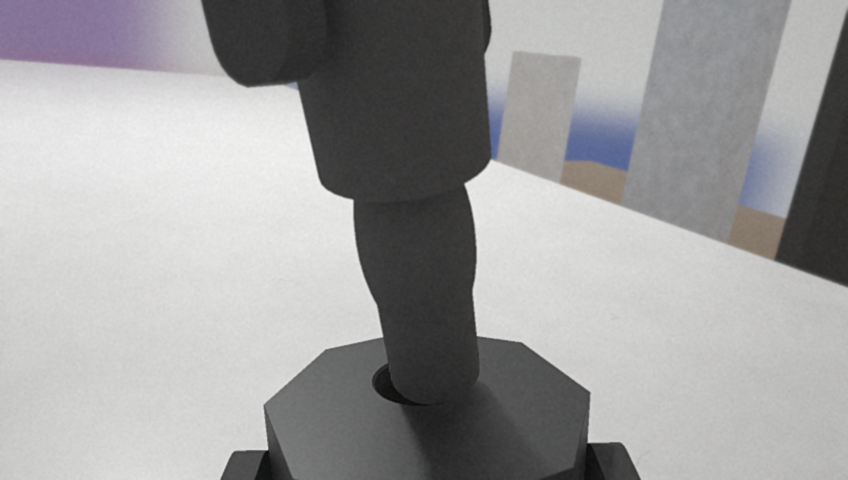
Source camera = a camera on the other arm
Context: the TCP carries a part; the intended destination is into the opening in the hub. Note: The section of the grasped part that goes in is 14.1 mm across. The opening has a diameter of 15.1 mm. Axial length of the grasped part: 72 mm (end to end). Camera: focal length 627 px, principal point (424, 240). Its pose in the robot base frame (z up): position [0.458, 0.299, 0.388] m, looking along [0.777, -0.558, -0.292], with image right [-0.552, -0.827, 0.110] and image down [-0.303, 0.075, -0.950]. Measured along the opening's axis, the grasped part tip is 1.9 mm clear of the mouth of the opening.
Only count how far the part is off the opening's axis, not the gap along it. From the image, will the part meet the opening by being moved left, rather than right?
Yes
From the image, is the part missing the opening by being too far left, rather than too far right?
No
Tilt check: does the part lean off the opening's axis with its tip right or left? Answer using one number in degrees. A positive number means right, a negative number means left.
+6
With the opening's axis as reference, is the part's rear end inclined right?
No
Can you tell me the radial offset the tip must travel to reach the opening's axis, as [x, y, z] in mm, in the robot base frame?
[2.5, 1.0, -0.3]
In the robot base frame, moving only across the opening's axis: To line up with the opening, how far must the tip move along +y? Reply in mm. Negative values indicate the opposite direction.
+1
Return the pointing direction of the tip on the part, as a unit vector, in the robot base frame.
[0.08, -0.32, -0.94]
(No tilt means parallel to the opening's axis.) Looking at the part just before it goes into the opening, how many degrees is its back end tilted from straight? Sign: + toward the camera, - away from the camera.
+14°
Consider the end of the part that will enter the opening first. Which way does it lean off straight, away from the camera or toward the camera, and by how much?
Away from the camera, 14°
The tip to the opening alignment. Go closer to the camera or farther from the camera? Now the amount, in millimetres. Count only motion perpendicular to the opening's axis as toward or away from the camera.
2 mm farther
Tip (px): (435, 372)
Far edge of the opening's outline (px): (421, 356)
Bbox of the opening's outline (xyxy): [374, 356, 468, 404]
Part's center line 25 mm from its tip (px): (415, 237)
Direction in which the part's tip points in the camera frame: [0.12, 0.85, 0.51]
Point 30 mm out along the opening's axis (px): (416, 196)
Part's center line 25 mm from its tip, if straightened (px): (432, 219)
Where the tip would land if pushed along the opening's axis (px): (436, 383)
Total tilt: 15 degrees
